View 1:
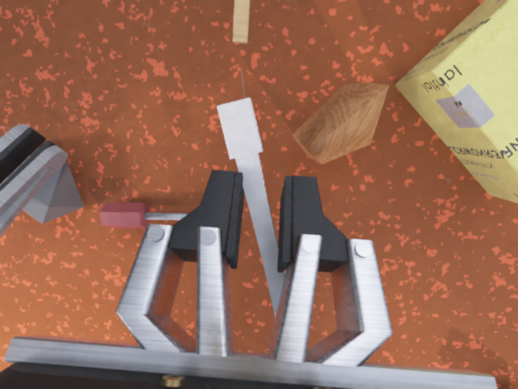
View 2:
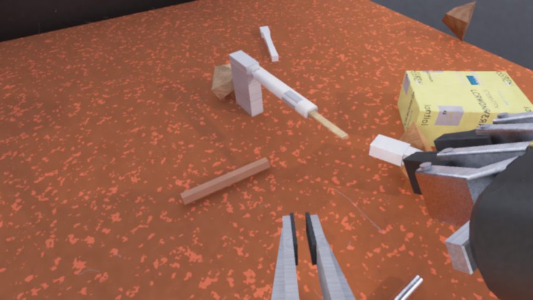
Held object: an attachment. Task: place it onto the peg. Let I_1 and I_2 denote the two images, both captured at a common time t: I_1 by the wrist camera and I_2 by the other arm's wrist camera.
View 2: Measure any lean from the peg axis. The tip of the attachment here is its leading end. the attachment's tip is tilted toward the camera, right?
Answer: yes
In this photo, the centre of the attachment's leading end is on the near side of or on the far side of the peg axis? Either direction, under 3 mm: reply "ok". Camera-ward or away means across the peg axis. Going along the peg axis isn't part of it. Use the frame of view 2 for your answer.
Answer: Near side
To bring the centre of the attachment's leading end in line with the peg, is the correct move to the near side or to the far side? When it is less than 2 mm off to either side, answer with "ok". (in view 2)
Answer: Far side
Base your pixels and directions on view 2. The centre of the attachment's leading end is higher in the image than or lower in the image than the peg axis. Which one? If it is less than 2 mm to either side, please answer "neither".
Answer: Higher
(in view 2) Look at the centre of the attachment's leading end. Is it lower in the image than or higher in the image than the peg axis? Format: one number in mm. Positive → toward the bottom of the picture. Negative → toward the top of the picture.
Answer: -6.3
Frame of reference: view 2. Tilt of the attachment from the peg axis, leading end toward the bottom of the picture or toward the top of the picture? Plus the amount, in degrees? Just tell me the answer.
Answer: Down, 16 degrees
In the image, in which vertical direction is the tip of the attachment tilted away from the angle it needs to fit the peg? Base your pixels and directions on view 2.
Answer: Down
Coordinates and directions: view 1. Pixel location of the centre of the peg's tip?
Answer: (239, 42)
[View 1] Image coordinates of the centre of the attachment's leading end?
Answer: (234, 103)
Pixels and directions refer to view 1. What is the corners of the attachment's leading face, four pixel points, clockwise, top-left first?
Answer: (216, 105), (250, 97), (251, 101), (220, 109)
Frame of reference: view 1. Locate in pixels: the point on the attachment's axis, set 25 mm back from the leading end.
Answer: (251, 175)
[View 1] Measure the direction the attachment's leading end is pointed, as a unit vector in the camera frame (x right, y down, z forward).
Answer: [-0.23, -0.97, -0.12]
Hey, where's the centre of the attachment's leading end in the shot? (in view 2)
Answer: (373, 144)
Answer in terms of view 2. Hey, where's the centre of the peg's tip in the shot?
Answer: (345, 137)
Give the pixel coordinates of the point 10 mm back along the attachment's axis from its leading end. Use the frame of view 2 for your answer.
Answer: (391, 150)
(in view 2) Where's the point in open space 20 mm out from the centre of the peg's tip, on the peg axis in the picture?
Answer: (369, 154)
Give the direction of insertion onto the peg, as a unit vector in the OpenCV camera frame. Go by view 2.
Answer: [-0.55, -0.54, 0.64]
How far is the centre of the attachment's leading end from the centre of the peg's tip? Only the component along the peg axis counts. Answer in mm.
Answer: 21.5 mm
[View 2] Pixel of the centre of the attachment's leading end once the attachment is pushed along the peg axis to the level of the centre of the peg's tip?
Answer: (347, 125)
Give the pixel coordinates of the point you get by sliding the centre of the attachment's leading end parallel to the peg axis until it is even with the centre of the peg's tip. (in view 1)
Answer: (238, 33)
